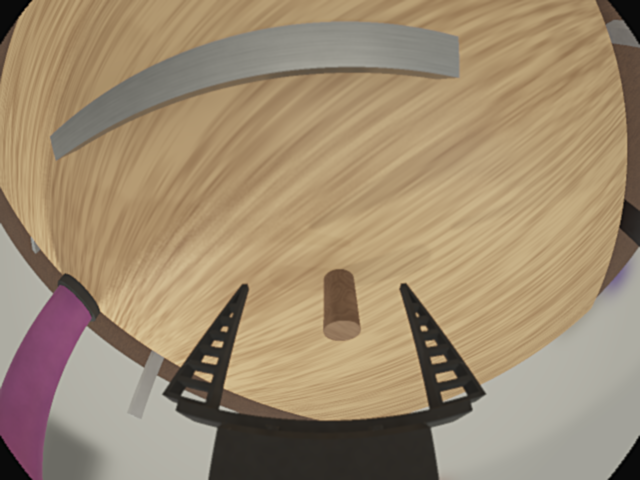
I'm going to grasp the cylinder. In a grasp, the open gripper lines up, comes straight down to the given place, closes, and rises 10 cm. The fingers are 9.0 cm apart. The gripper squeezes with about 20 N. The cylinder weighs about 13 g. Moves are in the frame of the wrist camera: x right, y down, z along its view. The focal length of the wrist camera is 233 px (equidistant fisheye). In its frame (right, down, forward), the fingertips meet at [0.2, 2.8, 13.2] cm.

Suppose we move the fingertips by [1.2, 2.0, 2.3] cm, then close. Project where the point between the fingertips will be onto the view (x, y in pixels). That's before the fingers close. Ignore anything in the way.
[341, 309]

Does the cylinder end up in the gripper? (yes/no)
yes

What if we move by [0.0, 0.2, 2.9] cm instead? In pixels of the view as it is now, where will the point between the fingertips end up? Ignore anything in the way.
[323, 281]

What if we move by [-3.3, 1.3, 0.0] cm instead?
[268, 307]
